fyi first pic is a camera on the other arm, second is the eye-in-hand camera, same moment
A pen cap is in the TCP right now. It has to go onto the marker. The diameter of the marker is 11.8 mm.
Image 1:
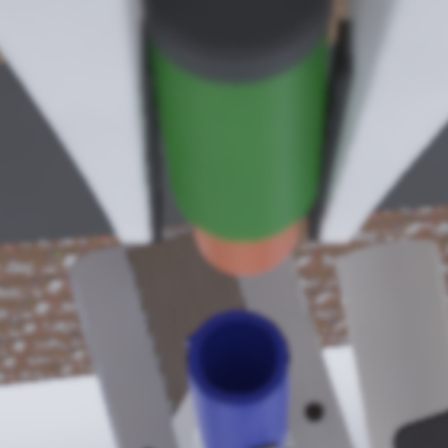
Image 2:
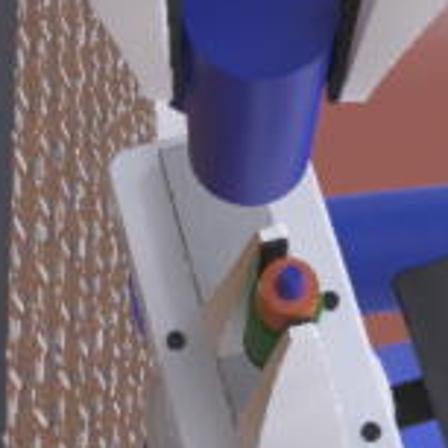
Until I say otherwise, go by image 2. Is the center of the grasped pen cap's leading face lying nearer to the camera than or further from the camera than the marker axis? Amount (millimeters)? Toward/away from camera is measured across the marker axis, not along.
1.7 mm nearer
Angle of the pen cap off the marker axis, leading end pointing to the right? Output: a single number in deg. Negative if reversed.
0
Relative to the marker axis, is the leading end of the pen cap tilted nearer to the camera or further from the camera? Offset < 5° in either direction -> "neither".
neither
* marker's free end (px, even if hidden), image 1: (247, 257)
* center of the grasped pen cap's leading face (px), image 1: (238, 357)
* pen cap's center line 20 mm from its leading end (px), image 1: (240, 396)
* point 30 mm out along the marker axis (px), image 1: (251, 347)
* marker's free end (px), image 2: (292, 273)
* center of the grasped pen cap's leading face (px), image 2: (249, 149)
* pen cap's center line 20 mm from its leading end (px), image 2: (254, 87)
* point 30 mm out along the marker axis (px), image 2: (304, 221)
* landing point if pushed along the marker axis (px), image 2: (238, 275)
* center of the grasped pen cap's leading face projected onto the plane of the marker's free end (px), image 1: (226, 181)
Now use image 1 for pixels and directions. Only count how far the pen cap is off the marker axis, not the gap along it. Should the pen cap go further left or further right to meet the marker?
right
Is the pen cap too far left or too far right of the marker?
left
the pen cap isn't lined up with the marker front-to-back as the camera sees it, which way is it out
back, away from the camera
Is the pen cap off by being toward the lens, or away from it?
Away from the lens, 9.1 mm.
